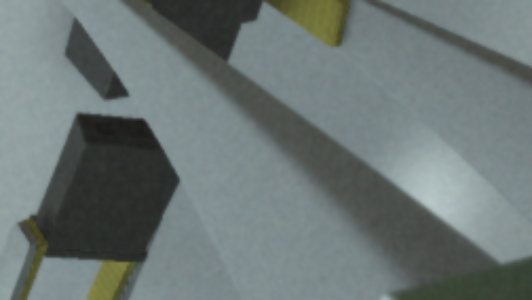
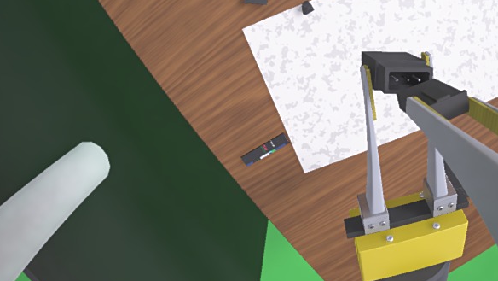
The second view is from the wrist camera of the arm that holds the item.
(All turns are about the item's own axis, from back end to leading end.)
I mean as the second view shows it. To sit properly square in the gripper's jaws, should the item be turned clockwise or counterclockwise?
clockwise
